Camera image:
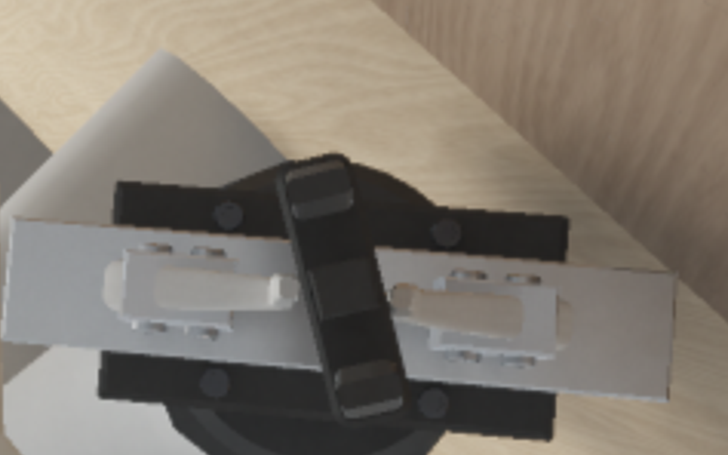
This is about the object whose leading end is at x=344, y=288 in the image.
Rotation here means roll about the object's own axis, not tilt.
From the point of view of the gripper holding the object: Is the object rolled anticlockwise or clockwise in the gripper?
Clockwise

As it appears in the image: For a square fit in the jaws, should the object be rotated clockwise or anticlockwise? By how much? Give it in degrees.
Clockwise, 18°
